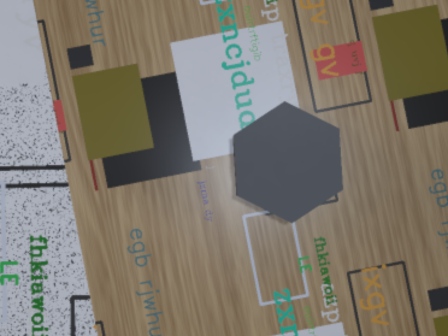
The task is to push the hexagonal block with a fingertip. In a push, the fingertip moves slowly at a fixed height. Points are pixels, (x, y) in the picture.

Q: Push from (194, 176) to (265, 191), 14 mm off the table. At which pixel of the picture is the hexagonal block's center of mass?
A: (286, 163)

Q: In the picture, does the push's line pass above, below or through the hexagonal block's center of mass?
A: Below it

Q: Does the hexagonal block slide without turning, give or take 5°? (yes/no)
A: no
